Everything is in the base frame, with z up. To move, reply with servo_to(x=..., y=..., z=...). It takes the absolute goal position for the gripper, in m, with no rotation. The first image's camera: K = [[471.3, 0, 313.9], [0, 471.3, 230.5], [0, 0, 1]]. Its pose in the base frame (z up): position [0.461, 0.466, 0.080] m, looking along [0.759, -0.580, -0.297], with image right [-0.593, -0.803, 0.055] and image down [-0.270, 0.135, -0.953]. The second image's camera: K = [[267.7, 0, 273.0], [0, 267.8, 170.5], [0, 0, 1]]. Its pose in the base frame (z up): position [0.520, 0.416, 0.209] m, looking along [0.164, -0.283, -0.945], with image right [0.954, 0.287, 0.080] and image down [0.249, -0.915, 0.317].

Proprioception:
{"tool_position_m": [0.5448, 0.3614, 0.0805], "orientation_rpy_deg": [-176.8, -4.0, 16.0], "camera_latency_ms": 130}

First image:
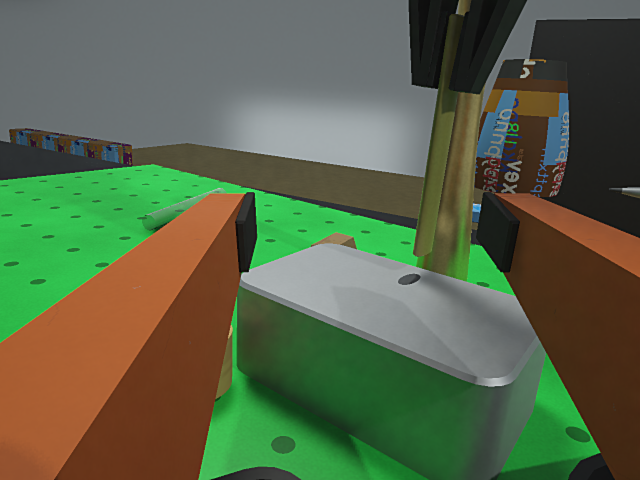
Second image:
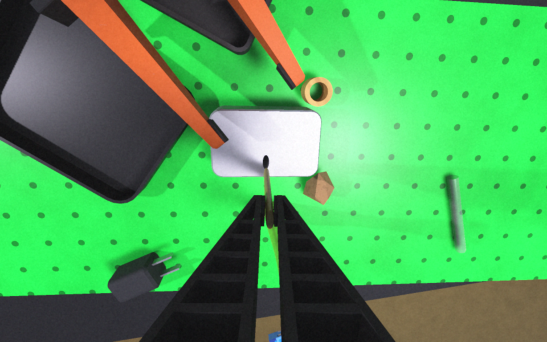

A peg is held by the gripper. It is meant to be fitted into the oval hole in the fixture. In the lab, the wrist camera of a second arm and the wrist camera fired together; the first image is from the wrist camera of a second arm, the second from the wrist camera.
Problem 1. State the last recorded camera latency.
130 ms
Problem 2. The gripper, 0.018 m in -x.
servo_to(x=0.5268, y=0.3614, z=0.0805)
